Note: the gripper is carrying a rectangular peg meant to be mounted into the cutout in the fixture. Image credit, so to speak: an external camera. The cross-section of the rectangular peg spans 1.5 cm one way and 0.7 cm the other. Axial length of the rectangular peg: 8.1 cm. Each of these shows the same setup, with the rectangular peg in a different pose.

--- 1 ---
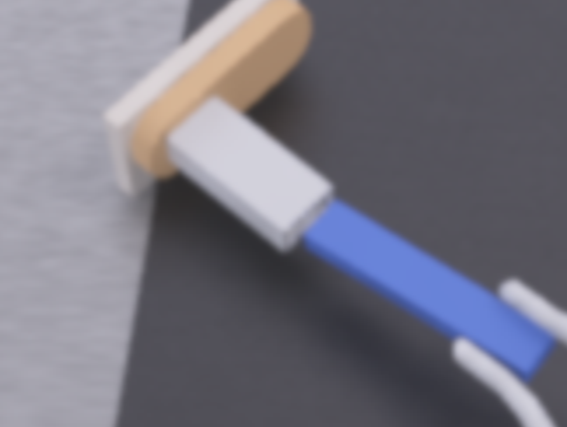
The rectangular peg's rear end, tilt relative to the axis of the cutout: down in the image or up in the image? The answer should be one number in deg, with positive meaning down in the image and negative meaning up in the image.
-6
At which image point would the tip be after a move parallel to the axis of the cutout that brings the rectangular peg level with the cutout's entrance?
(308, 214)
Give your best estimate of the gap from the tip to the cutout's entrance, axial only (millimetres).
4.4

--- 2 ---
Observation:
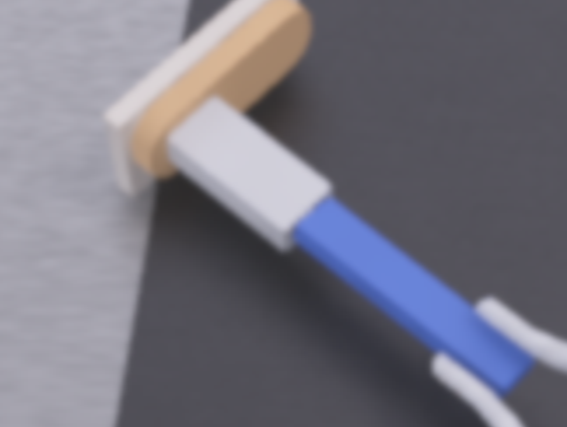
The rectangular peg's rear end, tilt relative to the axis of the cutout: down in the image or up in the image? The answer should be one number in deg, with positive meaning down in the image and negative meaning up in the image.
0
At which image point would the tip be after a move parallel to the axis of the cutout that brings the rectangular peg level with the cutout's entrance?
(307, 214)
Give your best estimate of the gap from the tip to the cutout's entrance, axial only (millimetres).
1.1

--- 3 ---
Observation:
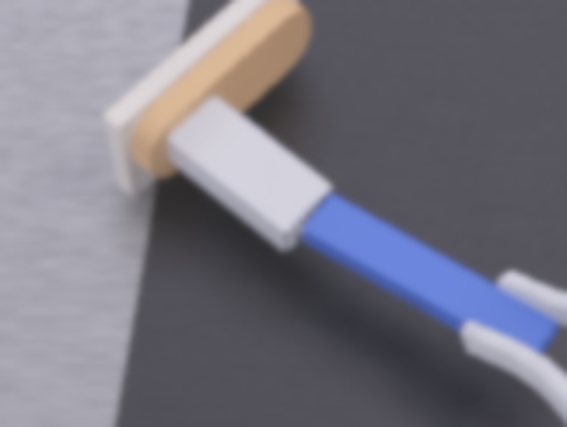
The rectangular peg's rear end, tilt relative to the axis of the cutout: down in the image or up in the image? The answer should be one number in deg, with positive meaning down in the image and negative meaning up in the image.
-8
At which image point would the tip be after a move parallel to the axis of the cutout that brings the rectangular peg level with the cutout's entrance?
(311, 213)
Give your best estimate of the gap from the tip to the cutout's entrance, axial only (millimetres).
2.0

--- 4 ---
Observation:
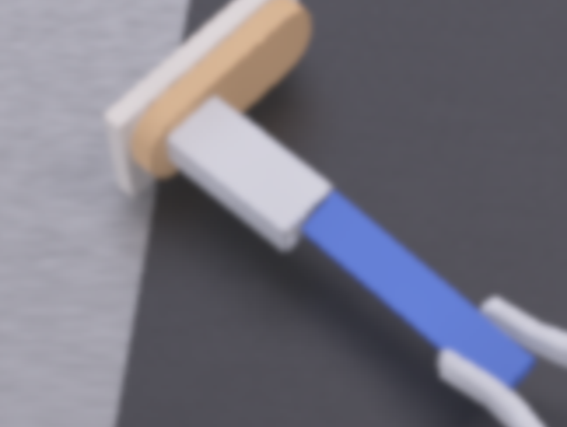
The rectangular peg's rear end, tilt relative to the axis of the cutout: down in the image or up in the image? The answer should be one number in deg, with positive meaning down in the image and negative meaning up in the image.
+2
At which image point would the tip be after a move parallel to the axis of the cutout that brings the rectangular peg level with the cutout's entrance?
(318, 211)
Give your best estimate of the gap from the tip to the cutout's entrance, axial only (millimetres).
0.4

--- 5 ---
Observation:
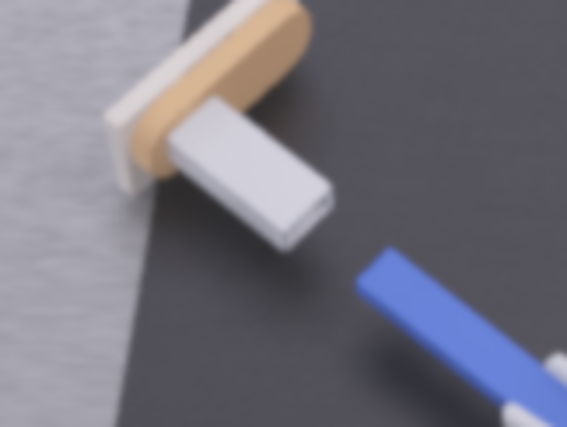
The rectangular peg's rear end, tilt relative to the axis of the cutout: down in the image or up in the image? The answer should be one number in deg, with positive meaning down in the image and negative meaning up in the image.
0
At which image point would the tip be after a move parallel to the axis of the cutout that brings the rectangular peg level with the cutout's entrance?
(308, 219)
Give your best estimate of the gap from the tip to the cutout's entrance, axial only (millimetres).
25.8
